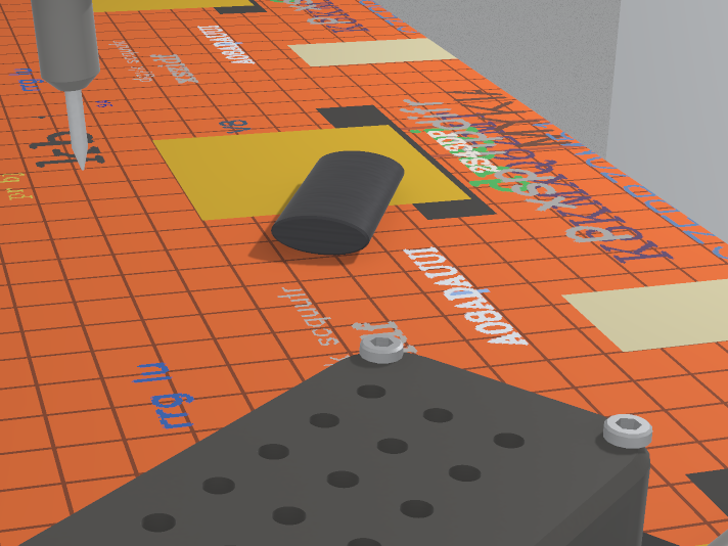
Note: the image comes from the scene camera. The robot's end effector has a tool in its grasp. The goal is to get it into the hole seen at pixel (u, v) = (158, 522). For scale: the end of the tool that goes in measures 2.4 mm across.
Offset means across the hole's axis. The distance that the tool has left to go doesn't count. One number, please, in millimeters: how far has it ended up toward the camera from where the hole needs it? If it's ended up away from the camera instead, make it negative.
-43.8 mm
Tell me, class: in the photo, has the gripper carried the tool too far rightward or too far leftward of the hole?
It has carried it too far leftward.
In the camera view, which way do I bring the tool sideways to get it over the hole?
To the right
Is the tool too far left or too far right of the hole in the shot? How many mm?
Left, 9.1 mm
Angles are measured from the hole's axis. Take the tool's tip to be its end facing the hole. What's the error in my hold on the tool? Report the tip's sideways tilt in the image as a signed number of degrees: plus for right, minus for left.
5°
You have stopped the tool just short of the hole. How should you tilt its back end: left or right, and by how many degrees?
Right, 5°
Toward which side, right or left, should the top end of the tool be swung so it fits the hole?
right
